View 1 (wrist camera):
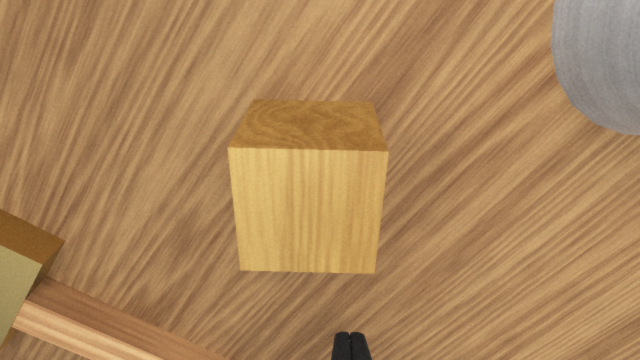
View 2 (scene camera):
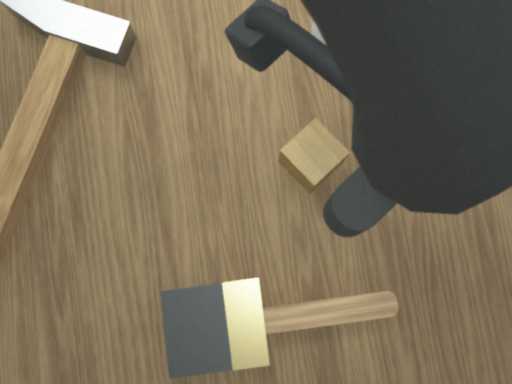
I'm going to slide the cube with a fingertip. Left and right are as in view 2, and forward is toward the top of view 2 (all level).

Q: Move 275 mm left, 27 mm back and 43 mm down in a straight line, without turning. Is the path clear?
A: No.
